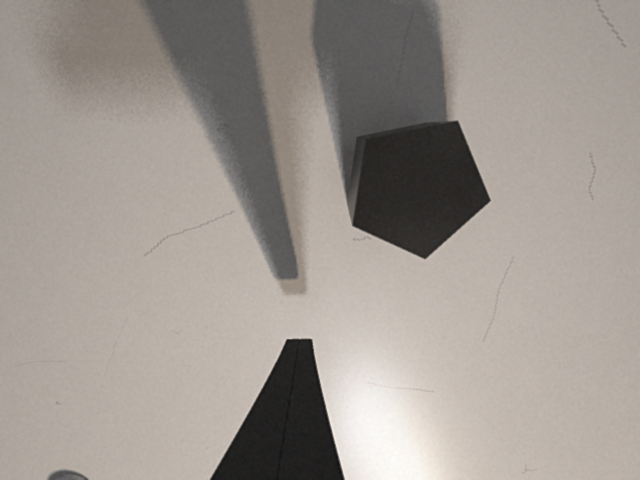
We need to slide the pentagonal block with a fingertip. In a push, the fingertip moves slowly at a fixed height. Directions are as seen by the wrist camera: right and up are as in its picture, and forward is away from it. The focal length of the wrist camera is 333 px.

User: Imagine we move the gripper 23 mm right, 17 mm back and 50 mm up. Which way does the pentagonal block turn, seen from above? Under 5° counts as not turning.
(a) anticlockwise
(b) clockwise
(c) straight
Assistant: b

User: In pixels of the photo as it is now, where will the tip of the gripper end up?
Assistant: (372, 199)

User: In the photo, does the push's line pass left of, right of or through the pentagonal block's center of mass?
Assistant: Left of it
